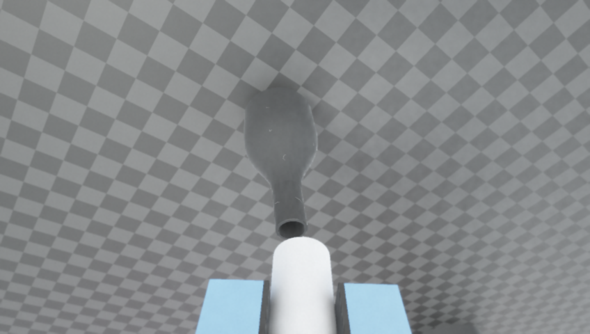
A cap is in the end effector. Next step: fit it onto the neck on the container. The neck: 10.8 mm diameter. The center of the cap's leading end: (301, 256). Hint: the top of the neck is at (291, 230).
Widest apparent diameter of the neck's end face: 33 px
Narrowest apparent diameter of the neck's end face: 21 px
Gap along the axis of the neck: 10.7 mm
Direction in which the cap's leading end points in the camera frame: [0.01, -0.53, 0.84]
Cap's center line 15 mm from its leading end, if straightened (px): (307, 302)
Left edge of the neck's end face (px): (275, 232)
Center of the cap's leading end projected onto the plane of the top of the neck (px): (297, 229)
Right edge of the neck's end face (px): (307, 227)

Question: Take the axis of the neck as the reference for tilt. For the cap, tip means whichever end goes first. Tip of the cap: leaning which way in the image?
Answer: Right

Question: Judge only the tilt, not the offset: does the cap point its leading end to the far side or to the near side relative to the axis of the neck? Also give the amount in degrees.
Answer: 9° to the far side

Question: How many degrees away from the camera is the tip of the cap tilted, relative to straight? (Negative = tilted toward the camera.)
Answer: 9°
